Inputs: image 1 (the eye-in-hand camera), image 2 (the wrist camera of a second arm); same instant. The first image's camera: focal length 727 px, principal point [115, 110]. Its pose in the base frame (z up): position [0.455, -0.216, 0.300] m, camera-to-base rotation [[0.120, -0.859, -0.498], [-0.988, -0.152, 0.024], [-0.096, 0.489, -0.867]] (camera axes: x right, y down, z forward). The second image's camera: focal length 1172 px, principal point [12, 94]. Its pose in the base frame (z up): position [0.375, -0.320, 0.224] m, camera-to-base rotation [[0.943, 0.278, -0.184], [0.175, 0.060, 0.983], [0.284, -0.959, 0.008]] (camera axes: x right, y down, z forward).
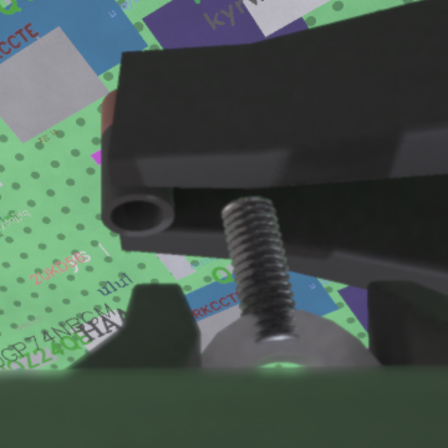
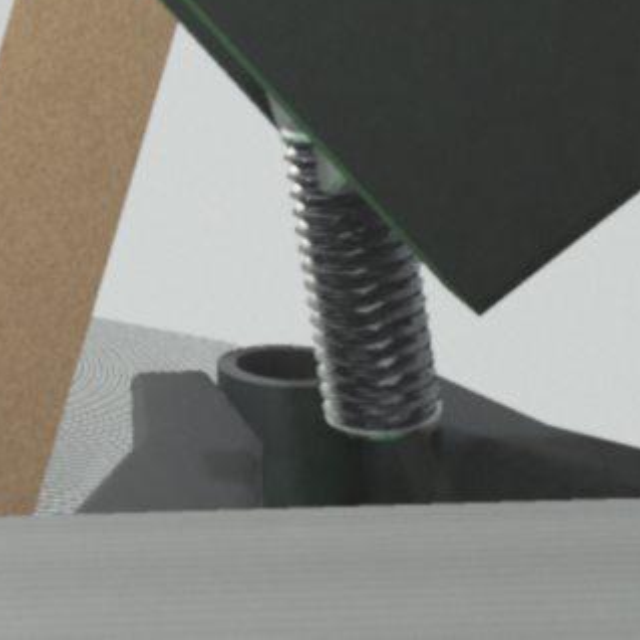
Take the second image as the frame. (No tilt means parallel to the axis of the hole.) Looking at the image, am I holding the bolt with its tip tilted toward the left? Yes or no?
No
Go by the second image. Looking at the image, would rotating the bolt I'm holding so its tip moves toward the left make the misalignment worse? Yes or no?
No
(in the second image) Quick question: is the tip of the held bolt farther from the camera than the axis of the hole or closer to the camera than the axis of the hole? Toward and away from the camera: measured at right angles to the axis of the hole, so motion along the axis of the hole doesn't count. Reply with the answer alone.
Closer
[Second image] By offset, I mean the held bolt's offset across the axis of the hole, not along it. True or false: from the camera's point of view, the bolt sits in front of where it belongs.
True
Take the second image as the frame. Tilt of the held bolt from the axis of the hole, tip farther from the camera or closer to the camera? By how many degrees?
Farther, 6 deg
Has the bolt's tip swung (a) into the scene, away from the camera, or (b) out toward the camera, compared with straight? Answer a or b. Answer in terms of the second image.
a
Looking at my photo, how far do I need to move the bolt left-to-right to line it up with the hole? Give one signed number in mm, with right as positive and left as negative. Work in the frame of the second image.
-7.0 mm
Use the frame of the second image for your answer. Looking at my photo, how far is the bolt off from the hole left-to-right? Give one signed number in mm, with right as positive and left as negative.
+7.0 mm
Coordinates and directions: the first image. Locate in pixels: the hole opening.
[137, 216]
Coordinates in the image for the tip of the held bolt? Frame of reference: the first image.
[247, 207]
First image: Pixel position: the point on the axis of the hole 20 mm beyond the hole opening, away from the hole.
[141, 337]
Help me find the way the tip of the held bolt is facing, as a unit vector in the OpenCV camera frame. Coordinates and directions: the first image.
[-0.08, -0.82, 0.56]
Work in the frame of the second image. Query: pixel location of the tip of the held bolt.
[383, 415]
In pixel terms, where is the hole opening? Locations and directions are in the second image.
[287, 364]
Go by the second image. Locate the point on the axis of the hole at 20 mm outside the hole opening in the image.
[284, 124]
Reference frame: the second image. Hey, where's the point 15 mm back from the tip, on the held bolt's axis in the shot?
[351, 205]
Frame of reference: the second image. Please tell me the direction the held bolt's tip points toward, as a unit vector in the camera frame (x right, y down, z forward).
[0.18, 0.97, 0.13]
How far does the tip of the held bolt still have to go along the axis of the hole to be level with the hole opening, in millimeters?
1.5 mm
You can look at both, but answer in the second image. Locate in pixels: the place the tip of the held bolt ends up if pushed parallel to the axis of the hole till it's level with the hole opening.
[383, 437]
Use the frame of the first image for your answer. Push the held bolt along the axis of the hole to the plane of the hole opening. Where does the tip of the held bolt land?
[246, 199]
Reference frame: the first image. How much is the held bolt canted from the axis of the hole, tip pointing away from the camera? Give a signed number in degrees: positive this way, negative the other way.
-9
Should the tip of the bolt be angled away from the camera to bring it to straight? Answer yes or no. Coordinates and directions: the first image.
yes
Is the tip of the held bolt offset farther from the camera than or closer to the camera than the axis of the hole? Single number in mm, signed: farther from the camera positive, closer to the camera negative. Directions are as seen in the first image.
-2.0
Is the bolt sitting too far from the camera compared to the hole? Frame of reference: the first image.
No
